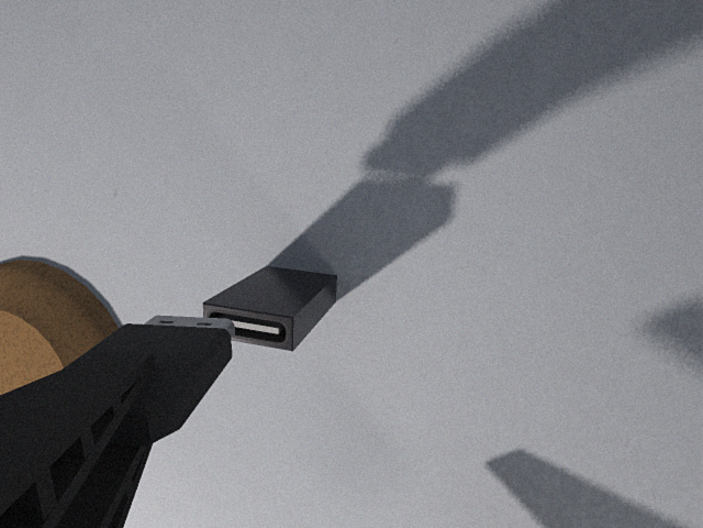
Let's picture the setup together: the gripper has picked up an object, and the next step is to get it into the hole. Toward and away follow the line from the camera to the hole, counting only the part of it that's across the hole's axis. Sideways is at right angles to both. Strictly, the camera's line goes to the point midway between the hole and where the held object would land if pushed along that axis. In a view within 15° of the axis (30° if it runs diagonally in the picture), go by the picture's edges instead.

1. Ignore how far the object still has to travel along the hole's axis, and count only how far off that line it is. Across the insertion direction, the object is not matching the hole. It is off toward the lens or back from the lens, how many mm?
Back from the lens, 8.4 mm.

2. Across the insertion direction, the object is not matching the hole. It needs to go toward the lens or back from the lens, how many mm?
Toward the lens, 8.4 mm.

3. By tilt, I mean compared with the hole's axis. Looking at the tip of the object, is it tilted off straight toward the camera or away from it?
Away

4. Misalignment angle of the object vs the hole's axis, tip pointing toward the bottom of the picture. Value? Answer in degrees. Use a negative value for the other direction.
-7

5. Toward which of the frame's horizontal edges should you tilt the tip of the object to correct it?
Toward the bottom edge
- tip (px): [193, 326]
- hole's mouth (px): [246, 327]
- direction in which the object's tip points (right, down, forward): [0.11, -0.31, 0.95]
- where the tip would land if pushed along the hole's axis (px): [209, 315]
